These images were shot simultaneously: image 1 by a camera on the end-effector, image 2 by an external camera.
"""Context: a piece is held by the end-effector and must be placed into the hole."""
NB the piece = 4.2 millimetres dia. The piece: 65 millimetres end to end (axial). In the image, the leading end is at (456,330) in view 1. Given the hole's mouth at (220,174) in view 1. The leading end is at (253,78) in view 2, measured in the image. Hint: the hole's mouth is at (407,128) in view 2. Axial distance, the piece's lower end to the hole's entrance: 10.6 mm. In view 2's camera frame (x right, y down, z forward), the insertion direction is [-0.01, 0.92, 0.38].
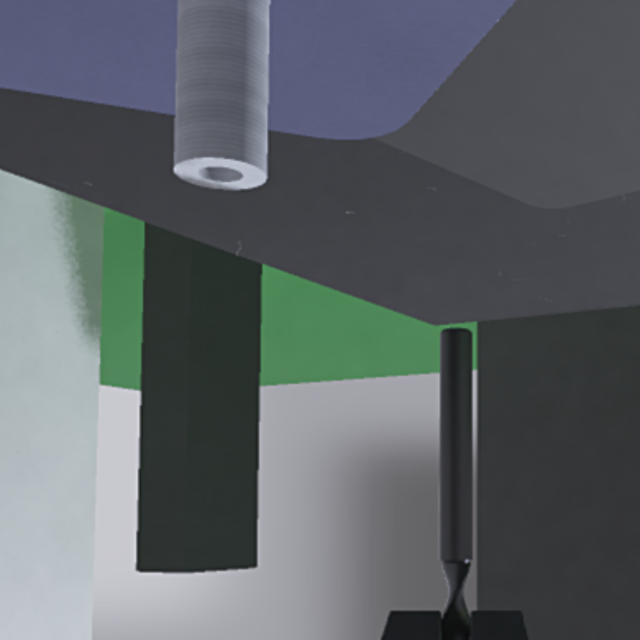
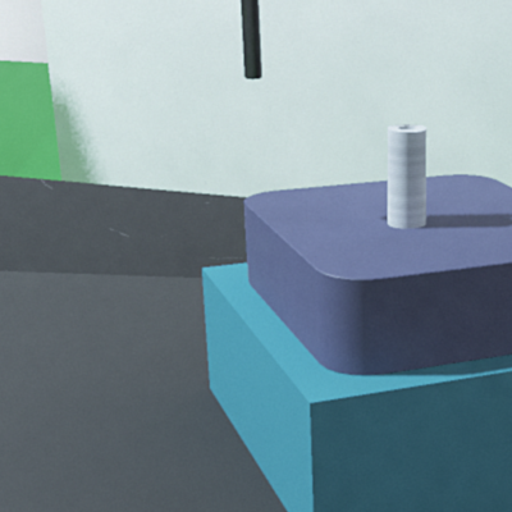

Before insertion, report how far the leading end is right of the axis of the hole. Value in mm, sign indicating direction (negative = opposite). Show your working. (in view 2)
Leading end at (253,78), hole at (407,128)
Gap along the axis ≈ 10.6 mm
Pushed straight in, it lands at (255,125)
Its miss has a component of 151.3 px left
Scale that way ≈ 4.38 px/mm
Offset = 151.3 / 4.38 = 34.5 mm
Answer: -34.5
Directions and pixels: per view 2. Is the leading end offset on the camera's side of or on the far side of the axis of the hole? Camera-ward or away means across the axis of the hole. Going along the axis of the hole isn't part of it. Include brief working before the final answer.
View 2: leading end at (253,78), hole at (407,128)
View 1: leading end at (456,330), hole at (220,174)
Let g be the gap along the axis, d the offset away from view 2's camera, and s the offset to the right in view 2
s ≈ -34.6 mm
In view 2 it looks 10.8 mm out along the axis: 0.98 g + 0.19 d + 0.01 s = 10.8
In view 1 it looks 29.0 mm across the axis (right is positive): -0.45 d - 0.89 s = 29.0
Solving: g = 10.6 mm, d = 4.0 mm
Answer: far side
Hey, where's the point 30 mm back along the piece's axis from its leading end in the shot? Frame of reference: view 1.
(455,570)
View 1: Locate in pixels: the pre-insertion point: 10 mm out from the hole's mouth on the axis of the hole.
(218,273)
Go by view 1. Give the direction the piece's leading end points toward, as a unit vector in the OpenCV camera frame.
[0.00, -1.00, 0.07]
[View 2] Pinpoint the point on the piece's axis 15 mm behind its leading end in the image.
(250,9)
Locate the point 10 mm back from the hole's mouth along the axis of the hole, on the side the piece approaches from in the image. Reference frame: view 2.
(407,83)
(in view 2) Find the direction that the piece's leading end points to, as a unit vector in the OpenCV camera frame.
[-0.01, 0.92, 0.38]
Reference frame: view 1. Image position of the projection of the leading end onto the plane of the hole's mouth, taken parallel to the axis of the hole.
(456,247)
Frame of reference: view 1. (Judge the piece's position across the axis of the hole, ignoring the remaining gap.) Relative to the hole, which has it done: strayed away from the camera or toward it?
away
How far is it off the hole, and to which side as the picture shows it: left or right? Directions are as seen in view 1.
26.1 mm to the right
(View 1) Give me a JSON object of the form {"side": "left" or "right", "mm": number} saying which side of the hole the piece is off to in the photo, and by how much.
{"side": "right", "mm": 26.1}
